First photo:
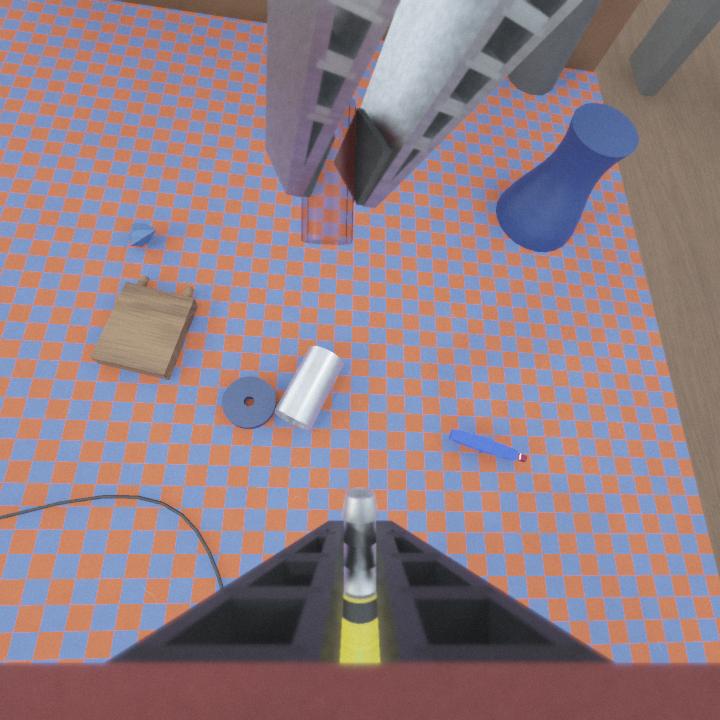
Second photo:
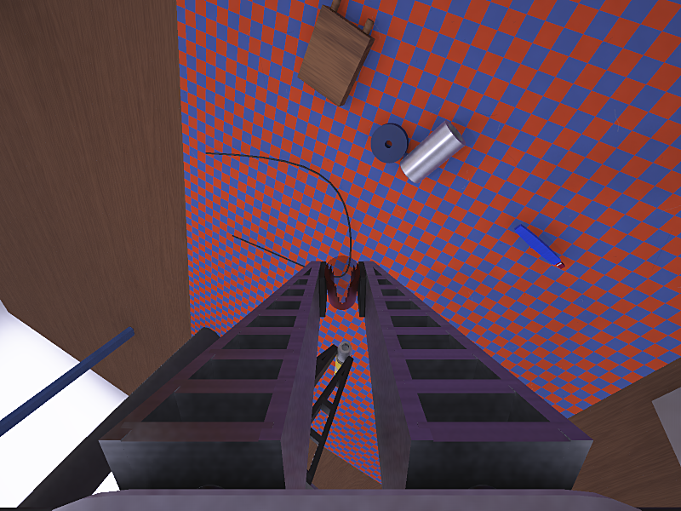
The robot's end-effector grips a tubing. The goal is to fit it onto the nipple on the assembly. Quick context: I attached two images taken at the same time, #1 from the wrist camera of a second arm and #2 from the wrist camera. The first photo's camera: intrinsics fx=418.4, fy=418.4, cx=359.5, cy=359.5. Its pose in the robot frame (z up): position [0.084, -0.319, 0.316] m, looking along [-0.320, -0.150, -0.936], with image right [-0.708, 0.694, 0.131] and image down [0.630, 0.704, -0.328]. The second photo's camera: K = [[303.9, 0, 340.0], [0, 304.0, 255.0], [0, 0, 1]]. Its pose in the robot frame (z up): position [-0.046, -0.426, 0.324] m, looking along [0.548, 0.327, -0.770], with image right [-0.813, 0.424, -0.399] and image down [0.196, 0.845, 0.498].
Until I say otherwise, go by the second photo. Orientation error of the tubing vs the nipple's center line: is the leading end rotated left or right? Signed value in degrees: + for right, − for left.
2

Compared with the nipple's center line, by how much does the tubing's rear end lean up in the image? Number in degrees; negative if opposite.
-6

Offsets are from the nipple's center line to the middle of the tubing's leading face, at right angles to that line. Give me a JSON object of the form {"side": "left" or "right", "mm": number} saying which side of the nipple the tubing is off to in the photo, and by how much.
{"side": "left", "mm": 4.3}

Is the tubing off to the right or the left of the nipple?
It's off to the left.

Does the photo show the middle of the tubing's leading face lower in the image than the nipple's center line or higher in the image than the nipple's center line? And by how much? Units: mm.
Higher, 9.0 mm

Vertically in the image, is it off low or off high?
High
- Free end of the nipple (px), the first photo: [360, 493]
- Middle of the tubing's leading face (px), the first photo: [327, 242]
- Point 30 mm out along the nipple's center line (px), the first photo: [360, 380]
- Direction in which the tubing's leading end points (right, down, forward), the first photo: [-0.03, 0.98, 0.20]
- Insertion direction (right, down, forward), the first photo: [0.00, 1.00, 0.09]
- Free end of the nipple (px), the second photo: [345, 347]
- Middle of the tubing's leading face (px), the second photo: [342, 296]
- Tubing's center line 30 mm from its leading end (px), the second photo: [342, 274]
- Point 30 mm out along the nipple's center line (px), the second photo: [347, 334]
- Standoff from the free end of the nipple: 65.4 mm
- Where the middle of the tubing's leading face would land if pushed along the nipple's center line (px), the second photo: [338, 333]
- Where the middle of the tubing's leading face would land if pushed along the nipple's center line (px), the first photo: [328, 485]
